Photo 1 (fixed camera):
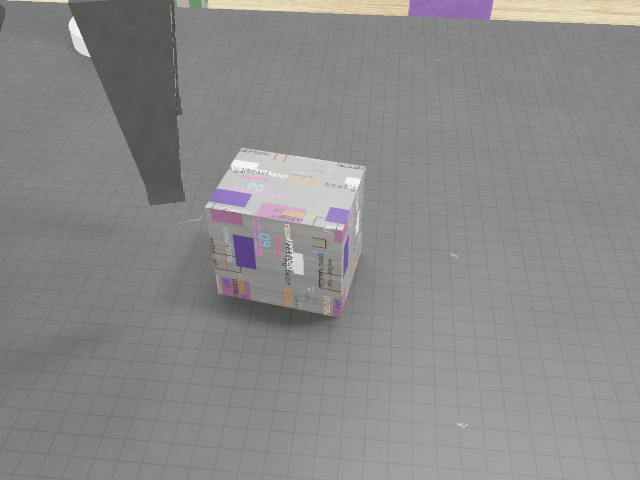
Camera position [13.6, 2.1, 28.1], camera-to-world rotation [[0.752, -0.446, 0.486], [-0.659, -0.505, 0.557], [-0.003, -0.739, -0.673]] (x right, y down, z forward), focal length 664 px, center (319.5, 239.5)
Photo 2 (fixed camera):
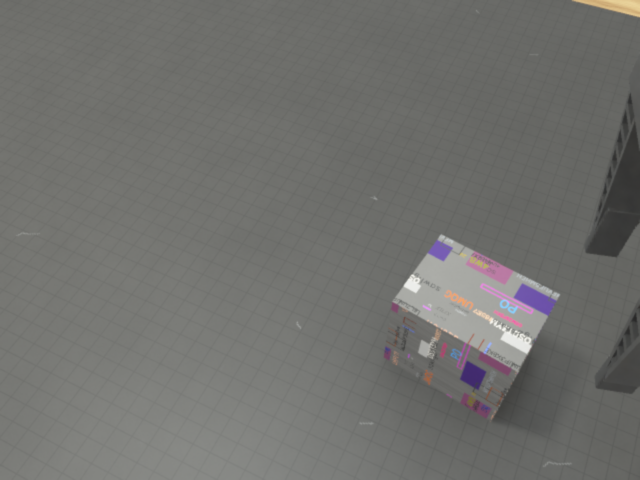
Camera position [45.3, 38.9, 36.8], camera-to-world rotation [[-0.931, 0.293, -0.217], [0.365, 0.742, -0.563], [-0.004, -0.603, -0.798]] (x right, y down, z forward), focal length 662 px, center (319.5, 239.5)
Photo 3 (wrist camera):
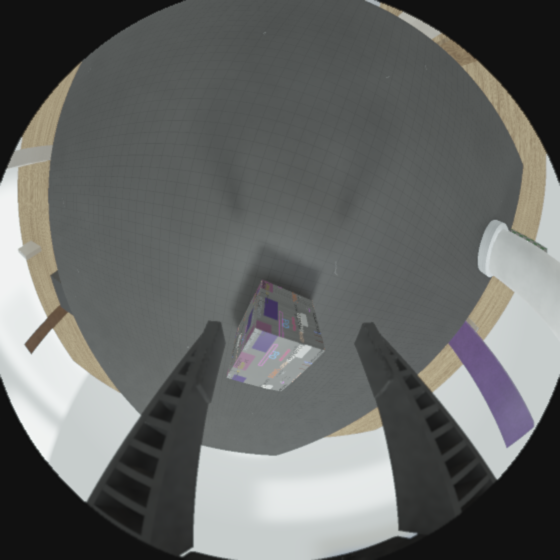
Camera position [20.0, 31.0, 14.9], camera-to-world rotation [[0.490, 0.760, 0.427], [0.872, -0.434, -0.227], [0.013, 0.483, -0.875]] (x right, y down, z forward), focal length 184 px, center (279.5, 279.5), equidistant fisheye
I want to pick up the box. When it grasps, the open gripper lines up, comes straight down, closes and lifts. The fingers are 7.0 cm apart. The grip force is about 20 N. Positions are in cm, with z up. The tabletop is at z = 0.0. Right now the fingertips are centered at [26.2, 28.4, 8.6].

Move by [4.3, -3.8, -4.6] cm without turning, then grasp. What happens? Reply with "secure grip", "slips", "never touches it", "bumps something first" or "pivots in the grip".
secure grip
